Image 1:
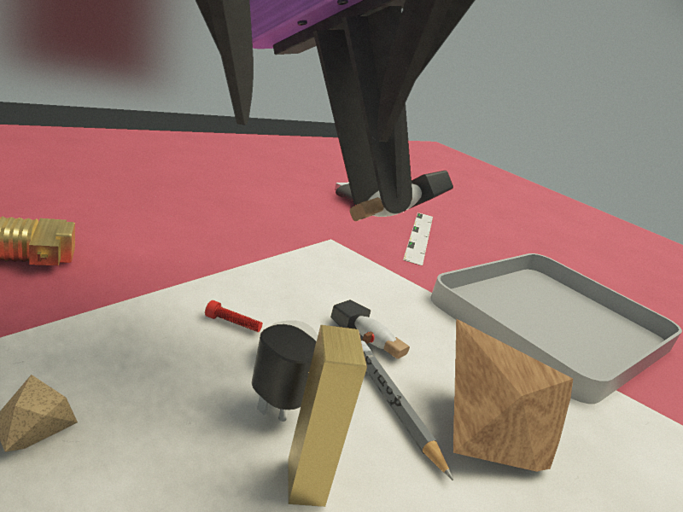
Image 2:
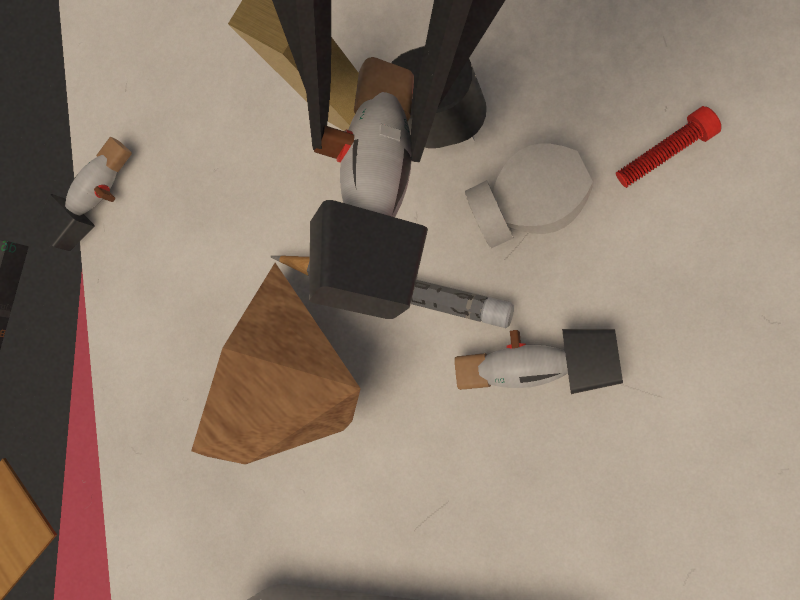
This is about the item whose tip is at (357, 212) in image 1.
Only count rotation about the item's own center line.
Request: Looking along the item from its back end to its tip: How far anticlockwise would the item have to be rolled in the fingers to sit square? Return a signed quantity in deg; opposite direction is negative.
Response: 17
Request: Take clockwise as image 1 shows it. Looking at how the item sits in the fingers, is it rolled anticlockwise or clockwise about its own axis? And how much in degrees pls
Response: anticlockwise, 17 degrees
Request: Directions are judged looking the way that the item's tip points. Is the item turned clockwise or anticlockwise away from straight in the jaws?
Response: clockwise
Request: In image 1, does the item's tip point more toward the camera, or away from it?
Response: toward
